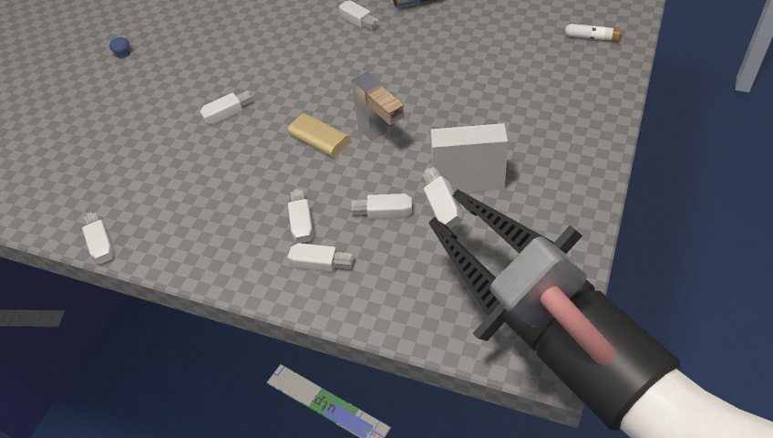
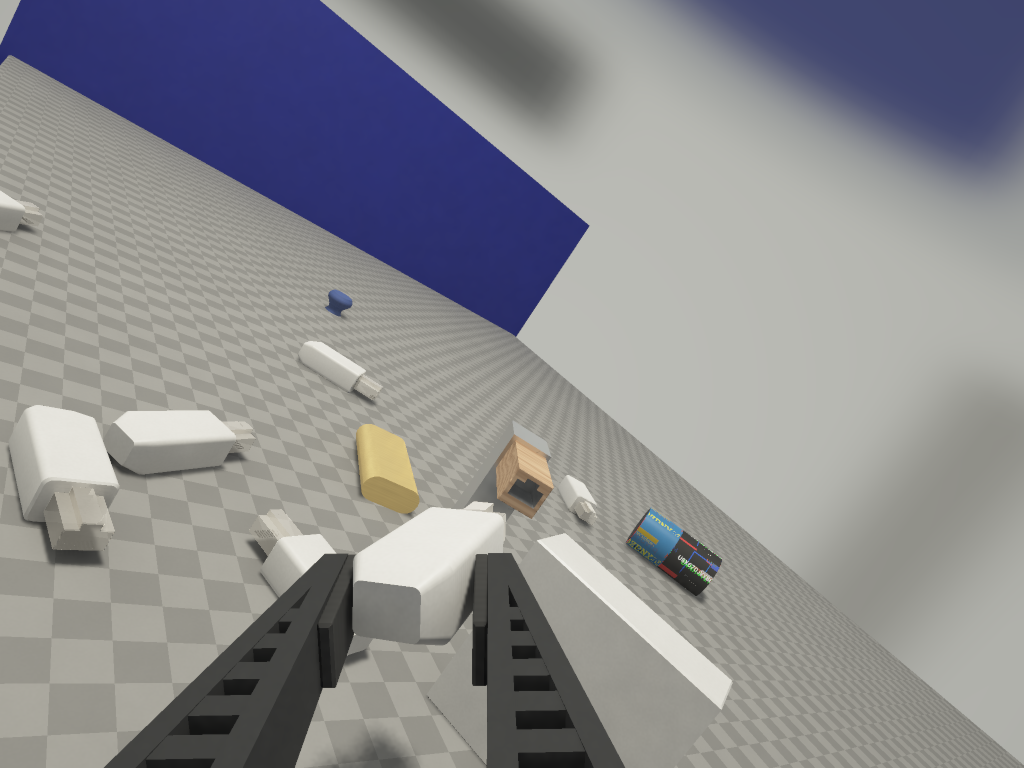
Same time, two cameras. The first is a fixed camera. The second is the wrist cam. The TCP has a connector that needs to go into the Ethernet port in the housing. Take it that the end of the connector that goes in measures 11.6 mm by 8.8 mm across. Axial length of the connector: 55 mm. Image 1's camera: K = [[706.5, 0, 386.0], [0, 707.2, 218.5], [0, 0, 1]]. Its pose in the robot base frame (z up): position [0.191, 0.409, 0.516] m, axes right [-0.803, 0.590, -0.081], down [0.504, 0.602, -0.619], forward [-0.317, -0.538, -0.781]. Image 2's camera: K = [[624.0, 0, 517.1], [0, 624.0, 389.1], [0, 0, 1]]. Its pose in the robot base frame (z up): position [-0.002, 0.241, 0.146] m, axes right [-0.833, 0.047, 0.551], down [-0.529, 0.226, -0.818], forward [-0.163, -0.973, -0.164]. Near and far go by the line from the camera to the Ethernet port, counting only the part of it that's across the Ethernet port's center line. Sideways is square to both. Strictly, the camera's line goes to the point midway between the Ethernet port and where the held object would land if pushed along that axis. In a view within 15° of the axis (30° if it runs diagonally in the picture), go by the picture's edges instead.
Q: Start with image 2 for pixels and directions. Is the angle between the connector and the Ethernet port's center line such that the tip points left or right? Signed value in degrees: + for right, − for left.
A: 15

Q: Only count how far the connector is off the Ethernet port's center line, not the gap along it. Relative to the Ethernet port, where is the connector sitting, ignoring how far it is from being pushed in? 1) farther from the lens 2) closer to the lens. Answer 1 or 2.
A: 2

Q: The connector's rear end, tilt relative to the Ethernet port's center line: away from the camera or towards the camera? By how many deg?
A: Towards, 11°

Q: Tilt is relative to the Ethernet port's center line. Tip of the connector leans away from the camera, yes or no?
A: Yes

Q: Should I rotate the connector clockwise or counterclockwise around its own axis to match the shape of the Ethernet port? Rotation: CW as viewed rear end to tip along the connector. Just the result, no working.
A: Clockwise

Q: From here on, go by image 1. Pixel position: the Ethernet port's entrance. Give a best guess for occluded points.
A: [396, 115]

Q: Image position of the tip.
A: [429, 172]

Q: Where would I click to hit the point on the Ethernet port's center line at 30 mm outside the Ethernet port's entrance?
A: [417, 132]

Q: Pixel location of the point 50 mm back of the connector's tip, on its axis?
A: [451, 217]

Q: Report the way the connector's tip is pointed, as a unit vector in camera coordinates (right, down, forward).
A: [-0.30, -0.74, 0.60]

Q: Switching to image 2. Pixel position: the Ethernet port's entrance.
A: [525, 493]

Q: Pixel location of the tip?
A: [483, 524]

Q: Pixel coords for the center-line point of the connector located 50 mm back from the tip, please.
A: [398, 601]

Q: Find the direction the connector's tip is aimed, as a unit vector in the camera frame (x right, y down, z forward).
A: [0.23, -0.05, 0.97]

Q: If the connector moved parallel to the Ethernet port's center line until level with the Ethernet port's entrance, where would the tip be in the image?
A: [484, 427]

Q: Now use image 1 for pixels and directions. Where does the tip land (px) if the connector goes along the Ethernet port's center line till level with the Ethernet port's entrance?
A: [370, 117]

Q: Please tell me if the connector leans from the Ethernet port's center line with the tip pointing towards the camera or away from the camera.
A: Away
